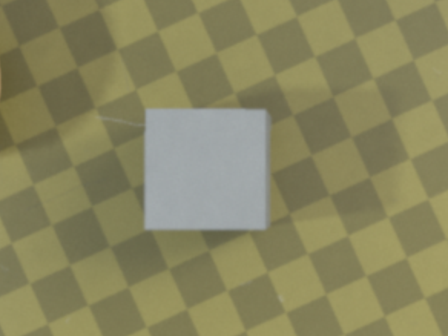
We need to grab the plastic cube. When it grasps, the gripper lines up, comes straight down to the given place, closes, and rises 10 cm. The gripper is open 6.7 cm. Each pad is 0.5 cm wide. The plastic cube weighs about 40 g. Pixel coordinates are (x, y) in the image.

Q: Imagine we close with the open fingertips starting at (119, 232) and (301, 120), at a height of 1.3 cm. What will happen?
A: It's held firmly, and lifts cleanly.
